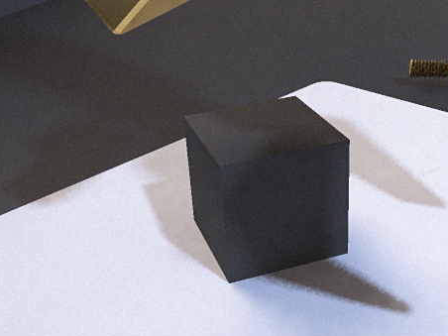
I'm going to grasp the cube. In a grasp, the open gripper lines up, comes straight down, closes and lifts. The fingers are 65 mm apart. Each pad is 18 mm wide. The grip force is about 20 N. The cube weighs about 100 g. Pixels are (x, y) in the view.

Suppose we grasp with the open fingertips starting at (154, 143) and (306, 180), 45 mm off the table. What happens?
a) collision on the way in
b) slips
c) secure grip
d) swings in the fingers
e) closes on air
b
